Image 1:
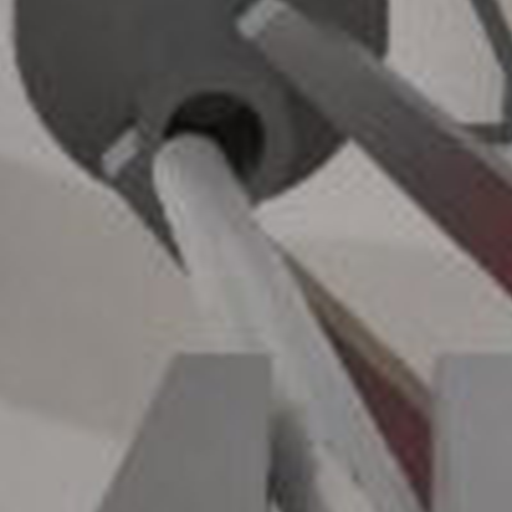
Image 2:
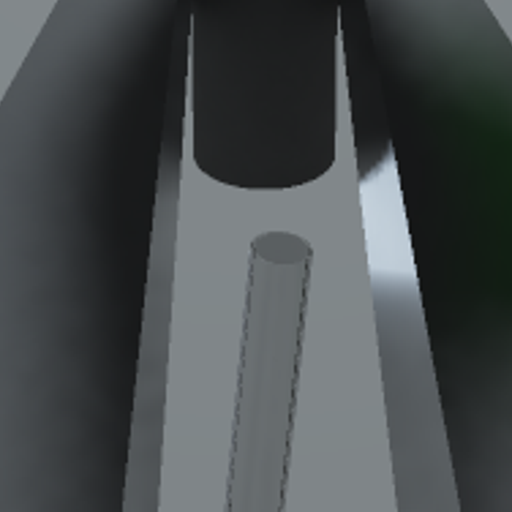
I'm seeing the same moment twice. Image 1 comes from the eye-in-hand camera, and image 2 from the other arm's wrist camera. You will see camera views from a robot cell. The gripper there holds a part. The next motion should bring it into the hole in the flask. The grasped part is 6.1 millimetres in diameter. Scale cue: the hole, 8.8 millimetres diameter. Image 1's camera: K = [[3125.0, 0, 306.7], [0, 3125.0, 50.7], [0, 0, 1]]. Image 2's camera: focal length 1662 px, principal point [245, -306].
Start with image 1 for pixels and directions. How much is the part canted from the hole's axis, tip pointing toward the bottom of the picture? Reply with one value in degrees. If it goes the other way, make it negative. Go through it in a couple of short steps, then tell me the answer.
Tip at [189, 171]
50 mm back along its center line: [240, 281]
If it were straight, that would be at [200, 332]
The difference has a component of 50.2 px toward the top of the picture
At about 14.78 px/mm, that's 50.2 / 14.78 = 3.4 mm
Its tail end leans asin(3.4 / 50) = 4° that way, so its tip points toward the bottom of the picture
=> +4

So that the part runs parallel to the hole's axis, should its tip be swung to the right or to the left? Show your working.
Tip at [189, 171]
50 mm back along its center line: [240, 281]
If it were straight, that would be at [200, 332]
The difference has a component of 40.5 px to the right
At about 15.23 px/mm, that's 40.5 / 15.23 = 2.7 mm
Its tail end leans asin(2.7 / 50) = 3° that way, so its tip points to the left
=> Right

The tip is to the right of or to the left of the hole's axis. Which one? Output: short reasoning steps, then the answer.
Tip at [189, 171], hole at [214, 141]
Gap along the axis ≈ 11.2 mm
Pushed straight in, it lands at [187, 144]
Its miss has a component of 26.6 px to the left
Scale that way ≈ 11.77 px/mm
Offset = 26.6 / 11.77 = 2.3 mm
=> Left
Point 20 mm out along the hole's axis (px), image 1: [220, 193]
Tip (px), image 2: [281, 248]
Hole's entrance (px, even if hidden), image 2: [264, 152]
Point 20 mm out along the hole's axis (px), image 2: [263, 337]
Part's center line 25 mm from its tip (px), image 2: [259, 466]
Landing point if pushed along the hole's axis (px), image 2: [282, 144]
